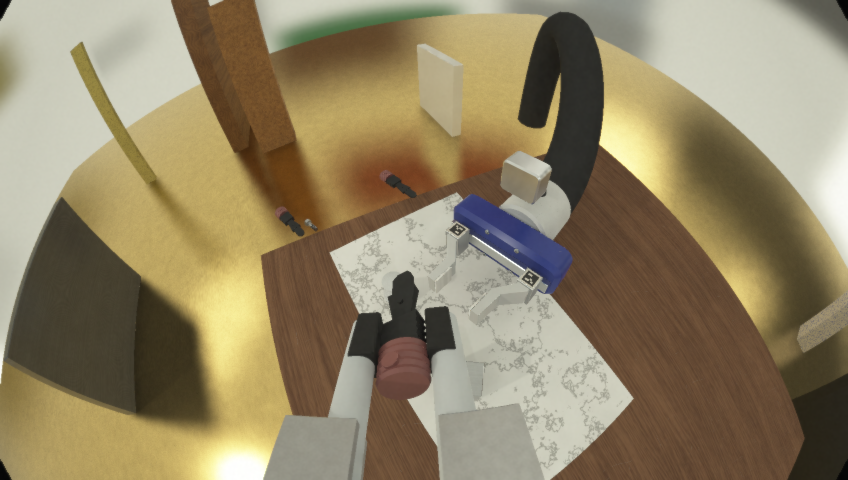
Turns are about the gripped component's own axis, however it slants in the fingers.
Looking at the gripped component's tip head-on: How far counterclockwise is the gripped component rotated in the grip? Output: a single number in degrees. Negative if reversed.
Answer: -23
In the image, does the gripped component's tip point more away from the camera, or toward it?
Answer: Away
